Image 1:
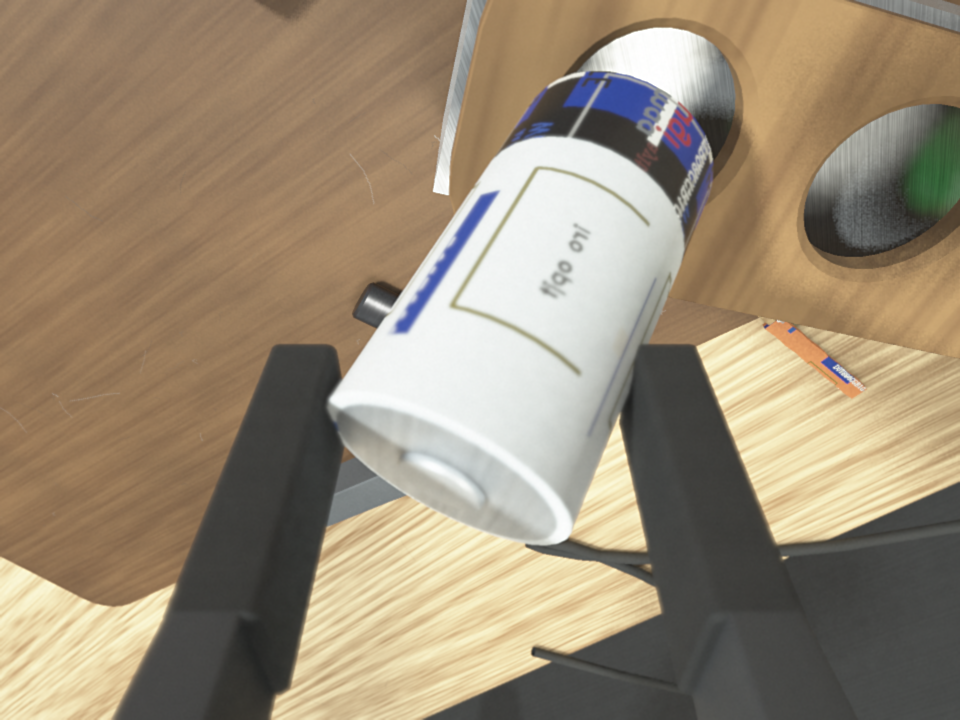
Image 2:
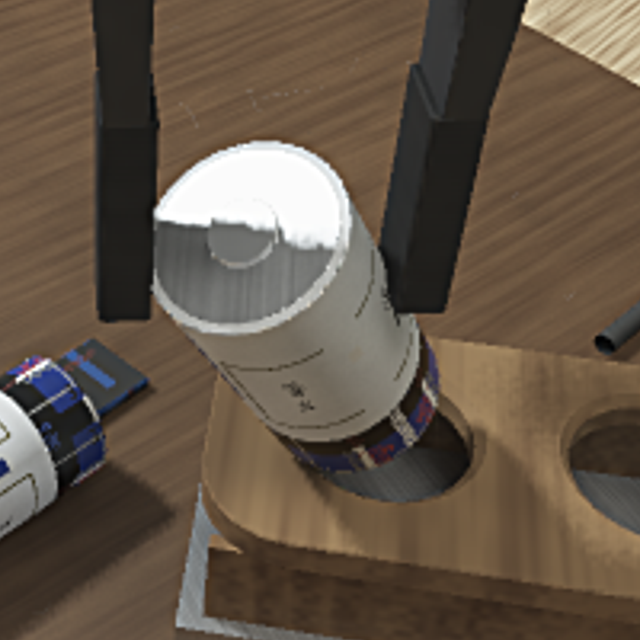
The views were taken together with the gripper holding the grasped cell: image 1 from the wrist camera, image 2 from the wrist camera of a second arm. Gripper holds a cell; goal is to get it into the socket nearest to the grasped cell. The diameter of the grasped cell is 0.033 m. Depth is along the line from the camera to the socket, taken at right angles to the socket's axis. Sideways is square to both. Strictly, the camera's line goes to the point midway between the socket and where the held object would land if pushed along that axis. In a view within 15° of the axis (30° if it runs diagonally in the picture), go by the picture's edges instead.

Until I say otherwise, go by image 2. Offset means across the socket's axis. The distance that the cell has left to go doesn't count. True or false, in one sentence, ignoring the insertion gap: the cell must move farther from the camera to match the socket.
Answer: True, it must move farther from the camera.
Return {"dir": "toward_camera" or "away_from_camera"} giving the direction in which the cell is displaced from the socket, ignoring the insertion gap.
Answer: {"dir": "toward_camera"}
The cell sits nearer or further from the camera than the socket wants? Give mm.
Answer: Nearer, 3.1 mm.
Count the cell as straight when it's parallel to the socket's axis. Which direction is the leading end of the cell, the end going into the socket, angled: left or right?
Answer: right
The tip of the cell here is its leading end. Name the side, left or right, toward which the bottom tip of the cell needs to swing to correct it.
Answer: left
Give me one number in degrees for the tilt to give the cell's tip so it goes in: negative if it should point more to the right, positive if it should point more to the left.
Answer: +18°
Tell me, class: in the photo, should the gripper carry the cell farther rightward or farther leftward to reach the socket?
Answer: It should carry it farther rightward.
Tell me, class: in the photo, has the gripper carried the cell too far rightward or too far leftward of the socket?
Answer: It has carried it too far leftward.
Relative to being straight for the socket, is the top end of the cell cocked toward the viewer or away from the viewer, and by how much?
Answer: Toward the viewer, 26°
